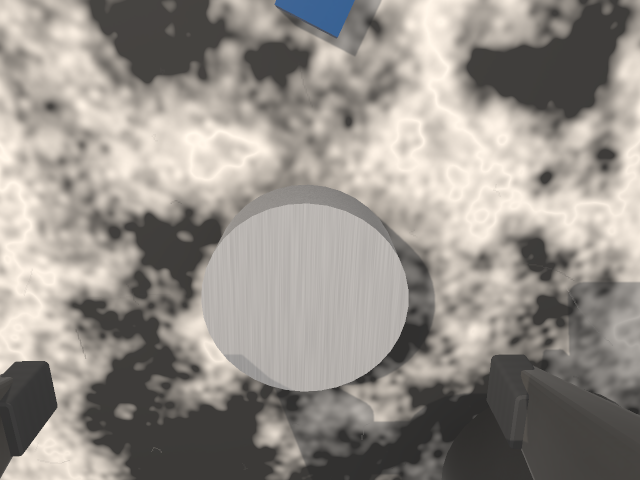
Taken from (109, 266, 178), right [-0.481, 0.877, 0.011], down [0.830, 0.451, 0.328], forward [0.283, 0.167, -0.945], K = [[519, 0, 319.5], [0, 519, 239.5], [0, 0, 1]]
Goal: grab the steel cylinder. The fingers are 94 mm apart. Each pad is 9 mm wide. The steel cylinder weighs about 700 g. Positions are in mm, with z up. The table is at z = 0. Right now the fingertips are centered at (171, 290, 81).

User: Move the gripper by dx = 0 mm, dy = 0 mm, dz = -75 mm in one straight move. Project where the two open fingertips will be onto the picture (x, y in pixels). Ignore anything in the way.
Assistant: (154, 259) and (421, 255)

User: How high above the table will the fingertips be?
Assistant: 7 mm

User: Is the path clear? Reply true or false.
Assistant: true

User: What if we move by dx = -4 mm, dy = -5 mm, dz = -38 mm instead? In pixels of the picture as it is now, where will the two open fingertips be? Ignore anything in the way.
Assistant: (107, 286) and (441, 282)
